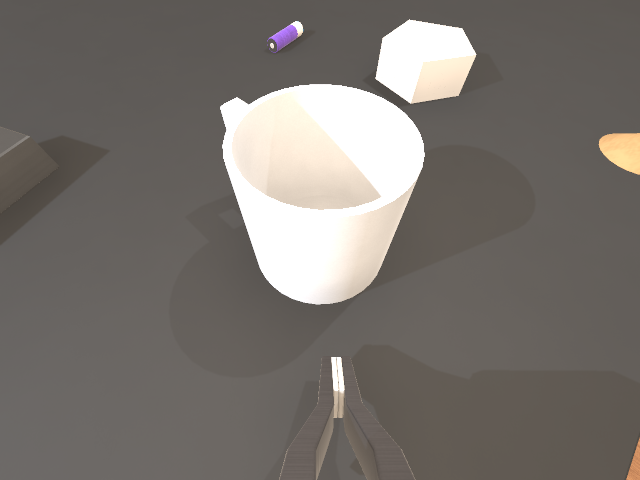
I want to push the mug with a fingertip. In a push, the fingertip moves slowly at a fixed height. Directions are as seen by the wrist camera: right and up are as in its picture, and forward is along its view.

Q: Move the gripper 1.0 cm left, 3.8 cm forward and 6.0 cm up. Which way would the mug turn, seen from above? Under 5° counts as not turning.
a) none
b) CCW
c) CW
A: a

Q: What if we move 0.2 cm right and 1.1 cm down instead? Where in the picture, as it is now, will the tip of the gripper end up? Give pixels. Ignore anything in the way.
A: (339, 393)
